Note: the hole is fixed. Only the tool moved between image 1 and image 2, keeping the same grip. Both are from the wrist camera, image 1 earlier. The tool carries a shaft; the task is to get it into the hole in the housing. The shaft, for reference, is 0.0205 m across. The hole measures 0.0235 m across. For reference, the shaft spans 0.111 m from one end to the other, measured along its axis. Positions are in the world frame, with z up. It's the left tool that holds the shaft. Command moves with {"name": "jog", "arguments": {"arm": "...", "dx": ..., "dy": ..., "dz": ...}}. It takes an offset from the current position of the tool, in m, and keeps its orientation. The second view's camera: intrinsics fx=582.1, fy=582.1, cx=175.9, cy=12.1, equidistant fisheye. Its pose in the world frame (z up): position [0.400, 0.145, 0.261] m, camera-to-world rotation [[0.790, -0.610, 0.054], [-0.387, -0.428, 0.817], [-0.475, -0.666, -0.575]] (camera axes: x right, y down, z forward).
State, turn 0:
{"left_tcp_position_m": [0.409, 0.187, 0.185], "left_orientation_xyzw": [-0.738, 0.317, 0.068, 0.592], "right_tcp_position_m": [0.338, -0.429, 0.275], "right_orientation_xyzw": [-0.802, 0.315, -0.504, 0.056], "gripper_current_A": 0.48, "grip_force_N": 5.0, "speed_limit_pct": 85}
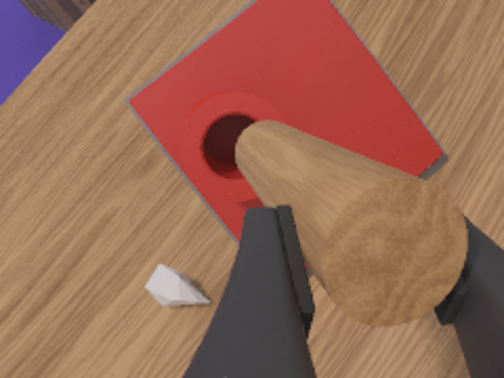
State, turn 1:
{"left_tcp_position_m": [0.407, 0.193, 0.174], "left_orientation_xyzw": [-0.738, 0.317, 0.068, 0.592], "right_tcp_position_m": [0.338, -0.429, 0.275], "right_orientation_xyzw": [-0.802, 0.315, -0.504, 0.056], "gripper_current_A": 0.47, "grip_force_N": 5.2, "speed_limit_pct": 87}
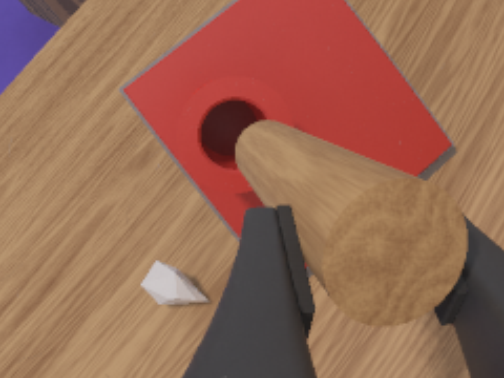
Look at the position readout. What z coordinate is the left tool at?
0.174 m
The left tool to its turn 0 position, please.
{"name": "jog", "arguments": {"arm": "left", "dx": 0.002, "dy": -0.006, "dz": 0.011}}
